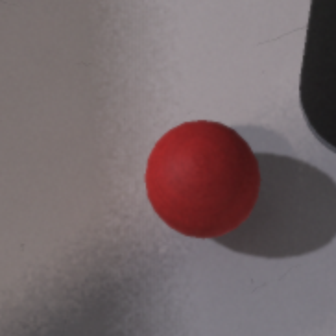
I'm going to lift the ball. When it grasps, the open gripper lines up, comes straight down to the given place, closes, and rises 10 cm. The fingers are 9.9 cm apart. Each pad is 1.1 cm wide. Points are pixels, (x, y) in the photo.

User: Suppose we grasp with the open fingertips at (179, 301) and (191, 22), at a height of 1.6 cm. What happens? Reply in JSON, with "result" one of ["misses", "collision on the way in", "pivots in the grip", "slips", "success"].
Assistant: {"result": "success"}
